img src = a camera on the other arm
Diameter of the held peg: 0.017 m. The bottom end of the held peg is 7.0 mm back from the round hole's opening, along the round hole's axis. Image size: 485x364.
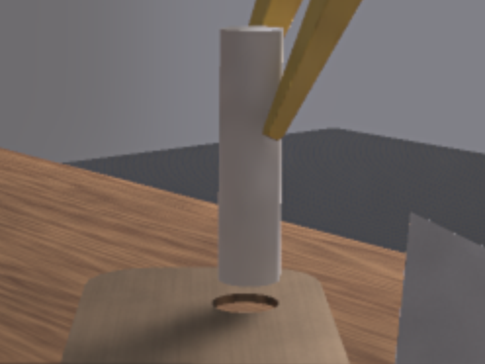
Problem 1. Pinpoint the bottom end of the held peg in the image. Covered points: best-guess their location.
(248, 278)
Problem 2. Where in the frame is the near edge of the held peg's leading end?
(248, 286)
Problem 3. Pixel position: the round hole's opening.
(245, 302)
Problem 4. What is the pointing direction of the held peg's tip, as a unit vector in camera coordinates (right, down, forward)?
[-0.01, 0.99, 0.12]
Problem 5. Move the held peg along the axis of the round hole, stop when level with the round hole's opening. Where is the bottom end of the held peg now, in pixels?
(248, 303)
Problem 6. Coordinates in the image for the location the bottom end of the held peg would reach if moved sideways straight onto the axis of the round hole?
(245, 277)
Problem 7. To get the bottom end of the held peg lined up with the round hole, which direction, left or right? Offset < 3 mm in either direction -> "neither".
neither
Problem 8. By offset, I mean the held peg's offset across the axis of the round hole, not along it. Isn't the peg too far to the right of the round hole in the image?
Yes
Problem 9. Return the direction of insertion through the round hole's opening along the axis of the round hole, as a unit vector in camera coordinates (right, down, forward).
[-0.01, 0.99, 0.12]
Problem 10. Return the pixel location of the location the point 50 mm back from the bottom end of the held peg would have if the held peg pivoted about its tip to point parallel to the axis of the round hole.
(250, 96)
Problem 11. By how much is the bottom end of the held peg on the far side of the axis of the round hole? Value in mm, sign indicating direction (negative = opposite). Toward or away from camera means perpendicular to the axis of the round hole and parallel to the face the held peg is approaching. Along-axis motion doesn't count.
-0.3
